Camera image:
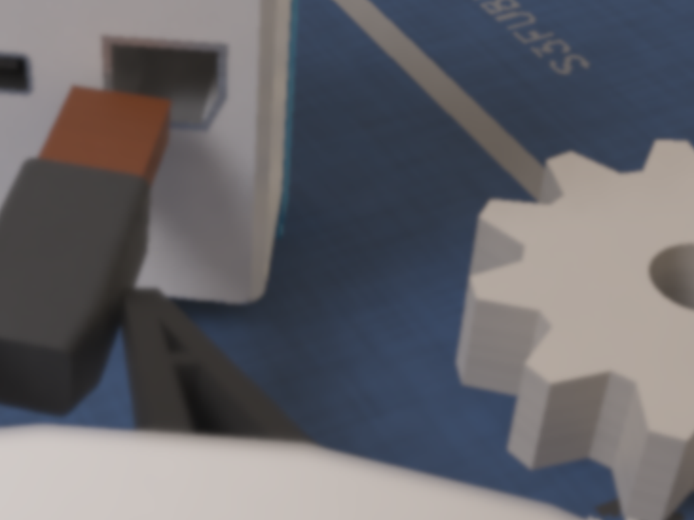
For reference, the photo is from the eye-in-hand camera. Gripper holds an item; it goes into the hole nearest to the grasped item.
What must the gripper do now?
Tilt the item's tail end 4 degrees right, pivoting on its tip. Twist it 3 degrees counterclockwise, as seen from its tail end. Shift the item 4 mm right and 6 mm towards the camera. Then push it straight in.
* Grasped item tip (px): [120, 125]
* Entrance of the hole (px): [164, 84]
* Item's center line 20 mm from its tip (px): [78, 224]
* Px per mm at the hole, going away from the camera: 6.8
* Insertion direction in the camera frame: [0.20, -0.67, 0.71]
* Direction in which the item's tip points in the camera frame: [0.26, -0.65, 0.72]
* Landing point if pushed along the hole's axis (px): [123, 115]
